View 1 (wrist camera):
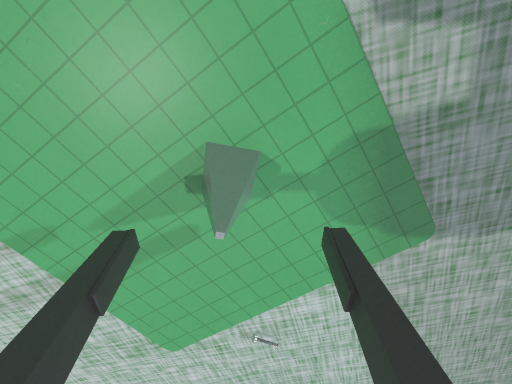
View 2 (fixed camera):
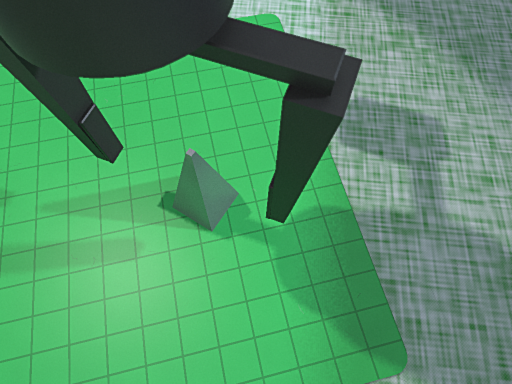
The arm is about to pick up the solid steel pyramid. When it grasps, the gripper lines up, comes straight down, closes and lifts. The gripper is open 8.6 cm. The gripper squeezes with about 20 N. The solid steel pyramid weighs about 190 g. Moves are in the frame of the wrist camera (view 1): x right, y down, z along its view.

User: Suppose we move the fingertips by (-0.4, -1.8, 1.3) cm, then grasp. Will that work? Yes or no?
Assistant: Yes

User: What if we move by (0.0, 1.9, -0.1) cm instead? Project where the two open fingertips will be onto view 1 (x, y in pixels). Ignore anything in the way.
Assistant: (136, 279) and (322, 277)

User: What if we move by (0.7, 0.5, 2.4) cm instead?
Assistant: (170, 240) and (324, 238)

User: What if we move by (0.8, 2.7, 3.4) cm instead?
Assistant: (176, 272) and (320, 270)

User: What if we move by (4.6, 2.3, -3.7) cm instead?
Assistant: (229, 328) and (489, 324)

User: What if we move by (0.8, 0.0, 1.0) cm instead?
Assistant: (163, 234) and (334, 232)

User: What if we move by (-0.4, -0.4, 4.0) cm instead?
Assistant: (159, 219) and (298, 217)
